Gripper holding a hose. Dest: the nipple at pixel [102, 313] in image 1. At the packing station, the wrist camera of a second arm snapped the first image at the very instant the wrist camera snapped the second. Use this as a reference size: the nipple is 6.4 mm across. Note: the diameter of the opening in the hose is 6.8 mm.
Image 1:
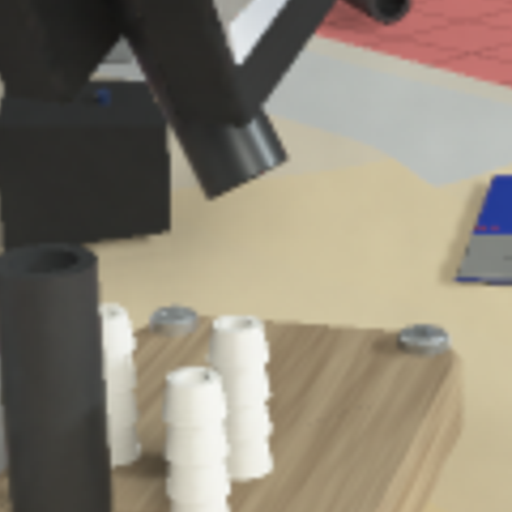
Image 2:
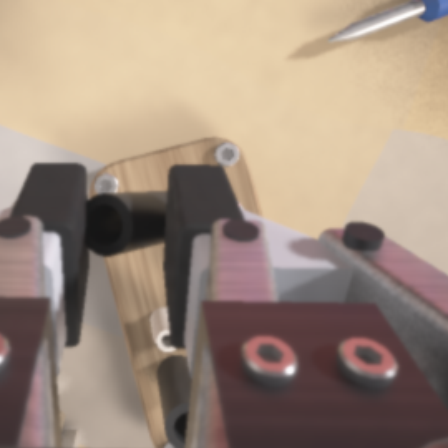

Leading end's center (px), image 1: (249, 181)
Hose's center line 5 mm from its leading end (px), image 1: (228, 141)
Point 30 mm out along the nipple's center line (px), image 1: (84, 26)
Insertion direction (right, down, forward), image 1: [0.04, 0.92, 0.40]
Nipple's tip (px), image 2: (168, 341)
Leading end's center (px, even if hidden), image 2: (174, 215)
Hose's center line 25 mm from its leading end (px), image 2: (110, 224)
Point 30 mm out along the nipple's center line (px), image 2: (183, 403)
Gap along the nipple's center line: 6.3 mm
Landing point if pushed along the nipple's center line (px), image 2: (171, 212)
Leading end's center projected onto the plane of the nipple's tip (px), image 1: (250, 234)
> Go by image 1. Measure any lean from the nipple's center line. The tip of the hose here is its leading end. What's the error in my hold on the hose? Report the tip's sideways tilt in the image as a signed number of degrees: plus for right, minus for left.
25°
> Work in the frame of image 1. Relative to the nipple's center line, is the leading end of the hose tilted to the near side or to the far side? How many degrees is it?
Near side, 18°
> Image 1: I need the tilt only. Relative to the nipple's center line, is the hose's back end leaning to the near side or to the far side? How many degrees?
Far side, 18°
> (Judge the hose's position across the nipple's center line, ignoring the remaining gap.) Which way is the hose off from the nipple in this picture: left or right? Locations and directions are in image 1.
right
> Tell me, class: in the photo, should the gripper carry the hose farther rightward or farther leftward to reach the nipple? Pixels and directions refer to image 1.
It should carry it farther leftward.
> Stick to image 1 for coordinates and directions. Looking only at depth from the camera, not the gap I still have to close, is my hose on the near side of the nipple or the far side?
It's on the far side.
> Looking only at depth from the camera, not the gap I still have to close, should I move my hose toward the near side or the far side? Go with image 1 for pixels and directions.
Toward the near side.
